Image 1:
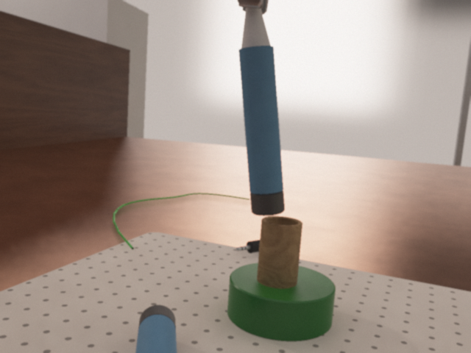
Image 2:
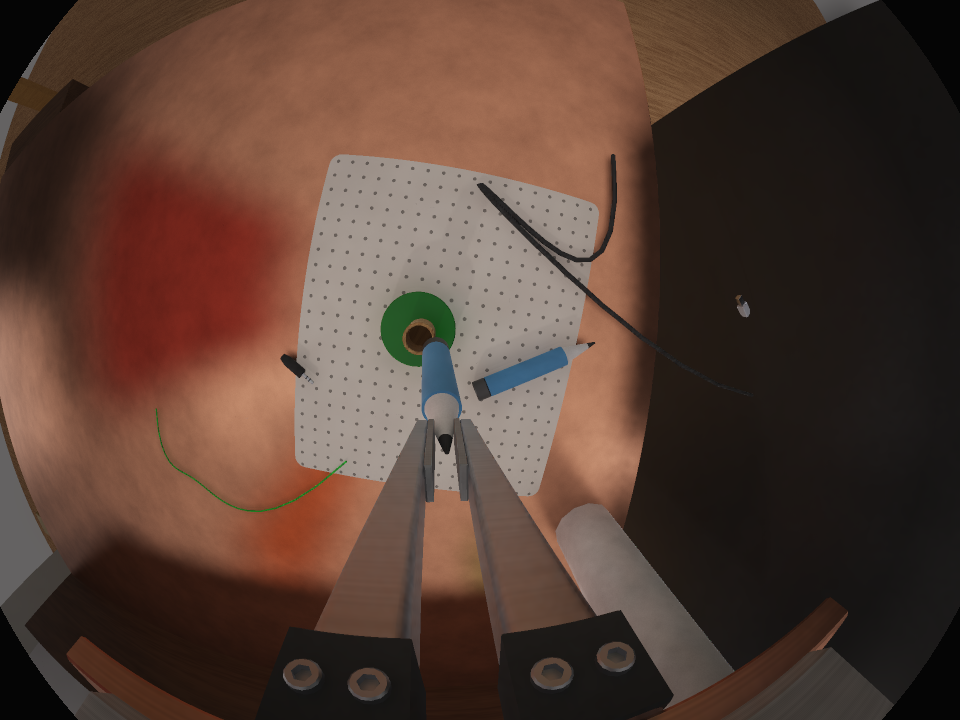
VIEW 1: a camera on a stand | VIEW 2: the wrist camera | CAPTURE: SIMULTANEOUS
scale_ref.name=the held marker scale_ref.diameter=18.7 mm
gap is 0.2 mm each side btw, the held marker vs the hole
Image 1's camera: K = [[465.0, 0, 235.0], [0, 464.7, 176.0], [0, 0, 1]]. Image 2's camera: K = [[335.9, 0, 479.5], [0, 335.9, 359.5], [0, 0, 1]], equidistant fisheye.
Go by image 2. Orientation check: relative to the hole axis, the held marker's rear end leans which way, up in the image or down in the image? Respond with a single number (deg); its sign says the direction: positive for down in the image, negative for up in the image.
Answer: +8
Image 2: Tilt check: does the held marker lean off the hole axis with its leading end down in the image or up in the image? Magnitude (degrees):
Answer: up, 8 degrees
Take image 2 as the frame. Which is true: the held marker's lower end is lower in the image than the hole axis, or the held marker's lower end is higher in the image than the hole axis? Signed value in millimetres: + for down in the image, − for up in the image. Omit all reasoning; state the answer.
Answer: +6.9
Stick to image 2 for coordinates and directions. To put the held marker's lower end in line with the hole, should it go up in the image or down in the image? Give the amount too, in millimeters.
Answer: up, 6.9 mm
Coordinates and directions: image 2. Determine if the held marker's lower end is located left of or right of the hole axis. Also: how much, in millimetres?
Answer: right, 12.0 mm
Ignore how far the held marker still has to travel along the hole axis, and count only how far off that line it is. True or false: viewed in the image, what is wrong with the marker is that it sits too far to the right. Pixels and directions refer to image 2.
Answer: True
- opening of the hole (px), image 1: (282, 220)
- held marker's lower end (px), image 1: (268, 212)
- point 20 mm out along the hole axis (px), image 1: (284, 186)
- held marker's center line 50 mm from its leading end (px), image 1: (261, 122)
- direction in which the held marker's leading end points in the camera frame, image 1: [0.08, 0.99, 0.15]
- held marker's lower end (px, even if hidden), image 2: (435, 349)
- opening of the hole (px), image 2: (418, 338)
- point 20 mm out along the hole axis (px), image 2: (417, 342)
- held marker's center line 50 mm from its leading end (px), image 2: (438, 376)
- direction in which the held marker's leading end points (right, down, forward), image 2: [-0.15, -0.34, 0.93]
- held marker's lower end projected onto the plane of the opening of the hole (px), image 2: (435, 347)
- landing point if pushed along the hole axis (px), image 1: (267, 224)
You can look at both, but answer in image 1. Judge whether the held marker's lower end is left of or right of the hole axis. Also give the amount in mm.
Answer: left, 8.2 mm
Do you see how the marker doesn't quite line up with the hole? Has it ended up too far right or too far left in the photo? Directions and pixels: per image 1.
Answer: It's ended up too far left.
